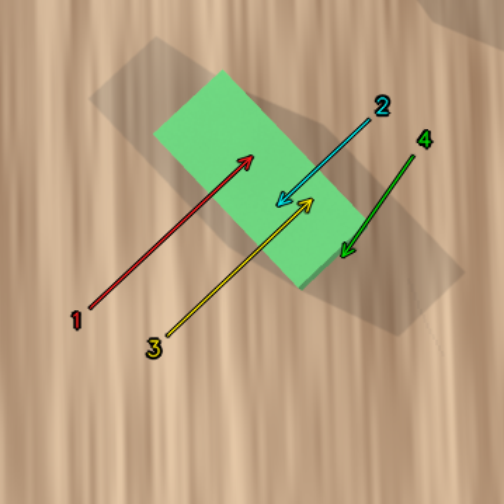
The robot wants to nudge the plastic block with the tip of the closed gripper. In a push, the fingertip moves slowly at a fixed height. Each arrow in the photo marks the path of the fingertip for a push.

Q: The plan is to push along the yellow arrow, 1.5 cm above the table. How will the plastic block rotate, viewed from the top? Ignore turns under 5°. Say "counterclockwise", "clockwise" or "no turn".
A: counterclockwise
